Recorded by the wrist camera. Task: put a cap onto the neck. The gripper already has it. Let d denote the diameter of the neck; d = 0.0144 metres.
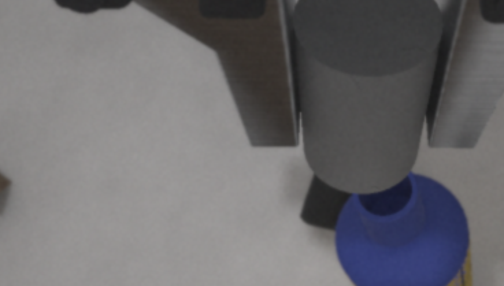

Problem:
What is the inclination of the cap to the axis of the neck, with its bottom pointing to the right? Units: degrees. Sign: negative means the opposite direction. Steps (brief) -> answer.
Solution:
Bottom at (360, 145)
20 mm back along its center line: (365, 61)
If it were straight, that would be at (334, 76)
The difference has a component of 35.2 px to the right
At about 7.24 px/mm, that's 35.2 / 7.24 = 4.9 mm
Its back end leans asin(4.9 / 20) = 14° that way, so its bottom points to the left
Answer: -14

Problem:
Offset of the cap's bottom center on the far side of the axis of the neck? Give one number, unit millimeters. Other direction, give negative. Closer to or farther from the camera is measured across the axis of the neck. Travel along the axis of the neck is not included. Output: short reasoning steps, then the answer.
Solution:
Bottom at (360, 145), neck at (384, 190)
Gap along the axis ≈ 28.6 mm
Pushed straight on, it lands at (385, 210)
Its miss has a component of 19.0 px nearer to the camera
Scale that way ≈ 4.27 px/mm
Offset = 19.0 / 4.27 = 4.4 mm
Answer: -4.4

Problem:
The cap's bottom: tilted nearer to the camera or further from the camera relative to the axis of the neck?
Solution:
Nearer

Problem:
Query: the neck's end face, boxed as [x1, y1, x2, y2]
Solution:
[352, 160, 418, 221]

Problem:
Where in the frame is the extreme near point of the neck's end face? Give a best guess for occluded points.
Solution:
(395, 219)

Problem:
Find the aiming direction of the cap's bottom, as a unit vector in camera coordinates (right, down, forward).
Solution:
[-0.05, 0.46, 0.89]

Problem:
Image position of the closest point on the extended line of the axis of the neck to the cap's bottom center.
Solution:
(360, 121)
